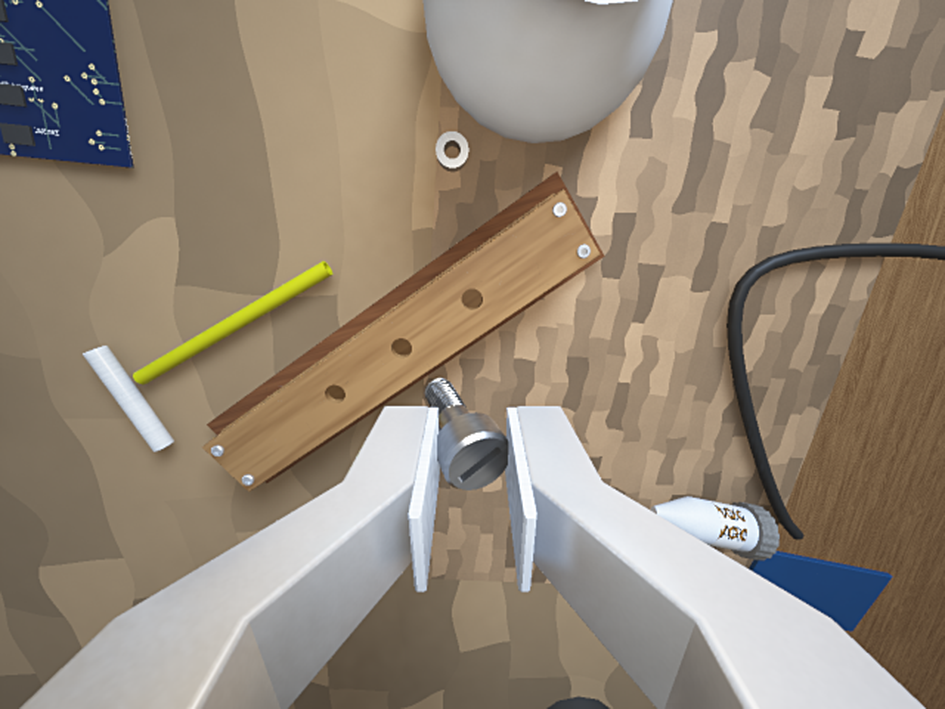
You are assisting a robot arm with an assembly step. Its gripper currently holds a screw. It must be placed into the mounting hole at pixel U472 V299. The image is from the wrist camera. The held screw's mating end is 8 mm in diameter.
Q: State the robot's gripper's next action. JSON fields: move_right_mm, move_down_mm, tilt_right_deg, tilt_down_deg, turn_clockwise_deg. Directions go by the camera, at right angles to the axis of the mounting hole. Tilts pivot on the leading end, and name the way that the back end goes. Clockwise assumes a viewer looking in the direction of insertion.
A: {"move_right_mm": 11.6, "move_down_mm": -13.8, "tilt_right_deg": -19, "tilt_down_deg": -9, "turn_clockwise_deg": 0}
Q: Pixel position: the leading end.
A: [438, 390]
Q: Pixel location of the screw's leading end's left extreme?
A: [424, 393]
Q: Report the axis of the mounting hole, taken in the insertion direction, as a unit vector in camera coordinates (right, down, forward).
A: [-0.04, -0.30, 0.95]
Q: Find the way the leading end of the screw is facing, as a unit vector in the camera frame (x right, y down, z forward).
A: [-0.36, -0.43, 0.83]
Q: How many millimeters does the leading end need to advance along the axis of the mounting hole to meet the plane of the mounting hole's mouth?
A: Can't tell exactly from nearly end-on: roughly 60 to 77 mm. A side view would settle it.
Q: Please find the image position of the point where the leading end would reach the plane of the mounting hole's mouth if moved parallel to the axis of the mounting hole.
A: [445, 331]
